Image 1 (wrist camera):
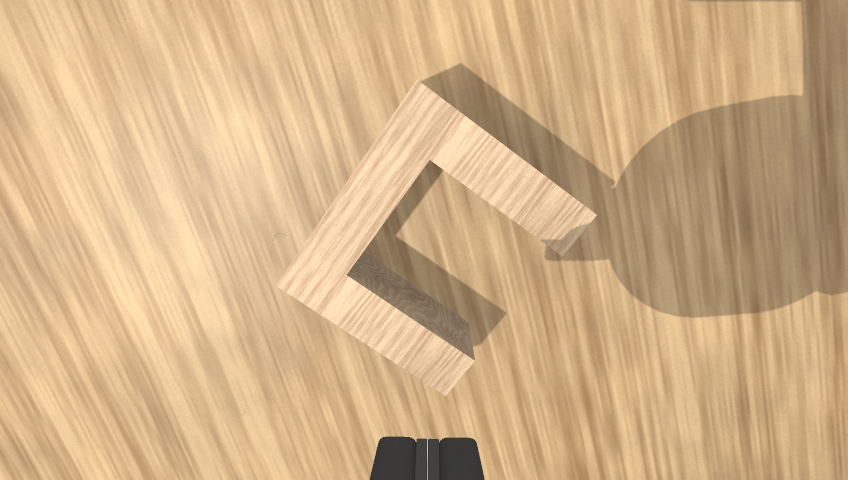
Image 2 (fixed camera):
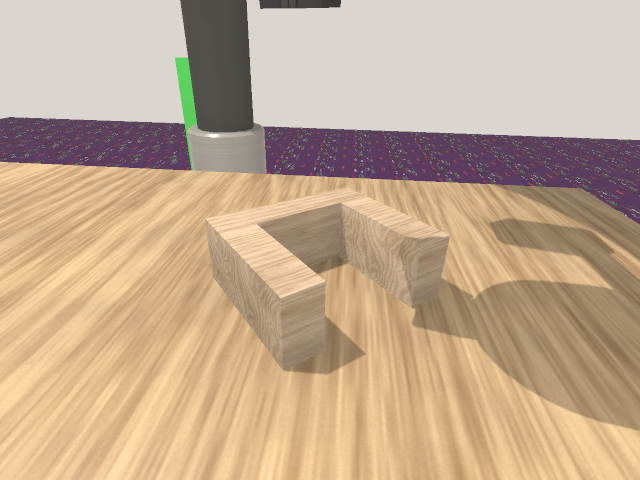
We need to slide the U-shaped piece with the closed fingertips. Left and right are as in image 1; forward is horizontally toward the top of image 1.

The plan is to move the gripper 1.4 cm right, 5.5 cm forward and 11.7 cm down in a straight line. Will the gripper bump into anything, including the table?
Yes
